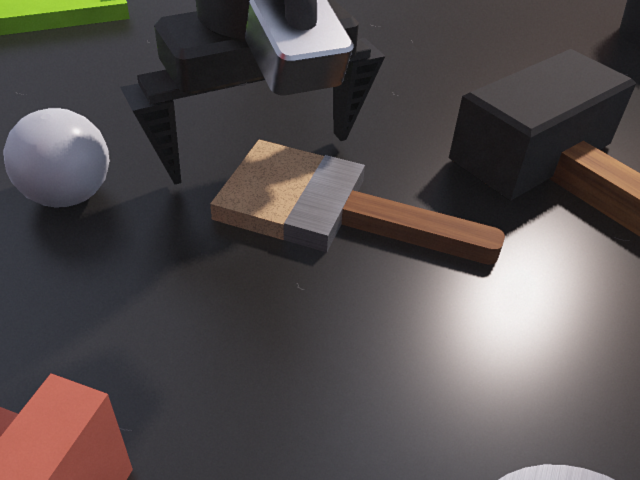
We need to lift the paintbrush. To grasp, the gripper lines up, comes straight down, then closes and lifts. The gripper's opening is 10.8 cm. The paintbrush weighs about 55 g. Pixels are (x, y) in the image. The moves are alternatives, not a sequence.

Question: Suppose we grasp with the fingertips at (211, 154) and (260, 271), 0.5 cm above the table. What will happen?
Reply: It slips out as the fingers close.

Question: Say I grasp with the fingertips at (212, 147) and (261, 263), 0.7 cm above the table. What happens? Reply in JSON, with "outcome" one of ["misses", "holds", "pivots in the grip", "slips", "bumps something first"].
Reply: {"outcome": "slips"}

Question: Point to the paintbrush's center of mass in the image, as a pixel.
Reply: (330, 202)

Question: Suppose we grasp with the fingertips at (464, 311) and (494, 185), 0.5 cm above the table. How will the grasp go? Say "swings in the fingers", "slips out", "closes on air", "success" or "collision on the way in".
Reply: collision on the way in

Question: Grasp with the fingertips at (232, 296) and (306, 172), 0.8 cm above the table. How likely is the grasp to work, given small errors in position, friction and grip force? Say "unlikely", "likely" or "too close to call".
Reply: unlikely

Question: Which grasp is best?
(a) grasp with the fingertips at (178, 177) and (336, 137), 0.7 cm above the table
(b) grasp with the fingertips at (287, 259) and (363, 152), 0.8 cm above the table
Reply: (b)

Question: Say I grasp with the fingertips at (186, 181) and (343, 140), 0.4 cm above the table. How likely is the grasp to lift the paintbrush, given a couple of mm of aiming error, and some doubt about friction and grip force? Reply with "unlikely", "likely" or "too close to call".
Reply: unlikely

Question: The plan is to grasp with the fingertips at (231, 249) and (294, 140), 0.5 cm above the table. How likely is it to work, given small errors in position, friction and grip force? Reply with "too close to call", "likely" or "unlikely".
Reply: likely
